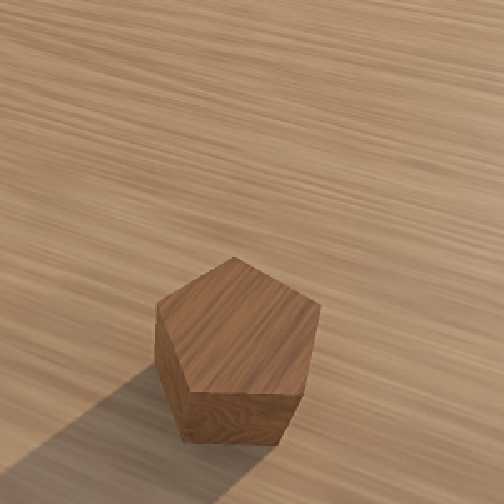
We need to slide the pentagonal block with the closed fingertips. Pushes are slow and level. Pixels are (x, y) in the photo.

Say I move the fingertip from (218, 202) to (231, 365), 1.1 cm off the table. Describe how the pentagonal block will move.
It slides along with almost no turn.
